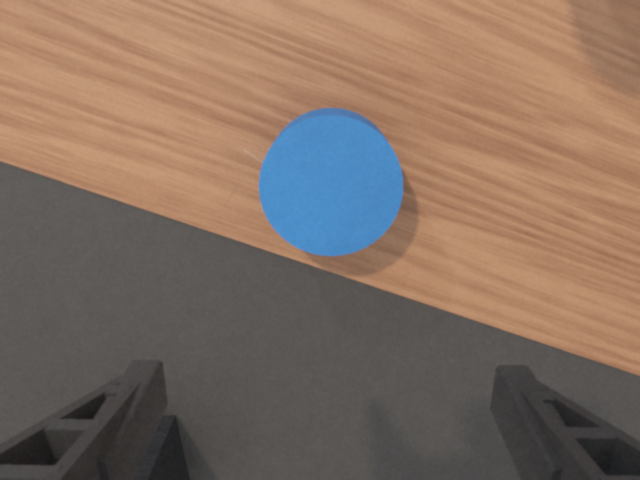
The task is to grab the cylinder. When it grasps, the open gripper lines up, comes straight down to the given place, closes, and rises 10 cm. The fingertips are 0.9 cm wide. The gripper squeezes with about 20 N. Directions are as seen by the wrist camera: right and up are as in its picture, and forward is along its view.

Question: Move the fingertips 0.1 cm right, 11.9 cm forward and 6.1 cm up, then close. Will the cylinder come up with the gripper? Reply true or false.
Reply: true

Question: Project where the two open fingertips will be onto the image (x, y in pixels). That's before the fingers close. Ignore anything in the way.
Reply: [248, 174] and [404, 175]

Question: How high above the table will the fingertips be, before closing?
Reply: 1.8 cm

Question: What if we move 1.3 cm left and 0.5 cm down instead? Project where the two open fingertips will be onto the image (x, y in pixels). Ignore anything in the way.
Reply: [105, 404] and [430, 409]
